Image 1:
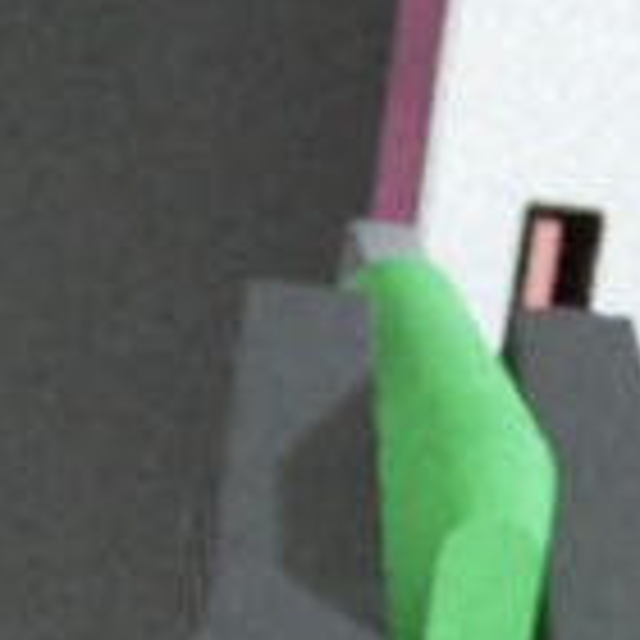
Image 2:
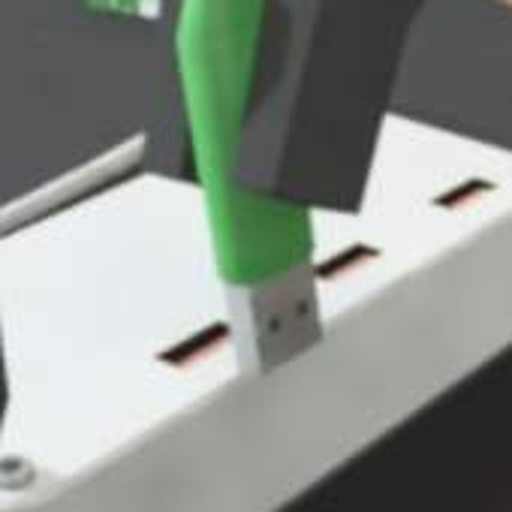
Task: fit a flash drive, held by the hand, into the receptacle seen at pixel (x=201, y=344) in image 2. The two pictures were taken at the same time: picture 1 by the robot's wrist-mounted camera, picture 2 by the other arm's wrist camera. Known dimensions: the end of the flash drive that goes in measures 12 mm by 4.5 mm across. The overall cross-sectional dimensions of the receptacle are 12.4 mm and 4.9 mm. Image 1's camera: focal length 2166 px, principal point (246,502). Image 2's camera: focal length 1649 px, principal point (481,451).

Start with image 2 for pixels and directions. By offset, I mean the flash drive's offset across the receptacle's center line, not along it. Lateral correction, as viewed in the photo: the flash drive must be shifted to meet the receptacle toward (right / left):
Left

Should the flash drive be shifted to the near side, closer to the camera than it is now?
No

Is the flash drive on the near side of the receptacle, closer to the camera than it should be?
Yes

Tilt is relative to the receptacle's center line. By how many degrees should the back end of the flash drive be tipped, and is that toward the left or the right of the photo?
7°, toward the right.

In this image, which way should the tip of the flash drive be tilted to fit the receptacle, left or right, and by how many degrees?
Left, 7 degrees

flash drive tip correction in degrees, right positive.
-7

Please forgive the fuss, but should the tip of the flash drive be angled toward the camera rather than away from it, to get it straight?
No

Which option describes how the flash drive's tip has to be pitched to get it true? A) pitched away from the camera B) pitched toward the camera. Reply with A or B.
A

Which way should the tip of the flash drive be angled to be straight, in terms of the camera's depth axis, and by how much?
Away from the camera, 7°
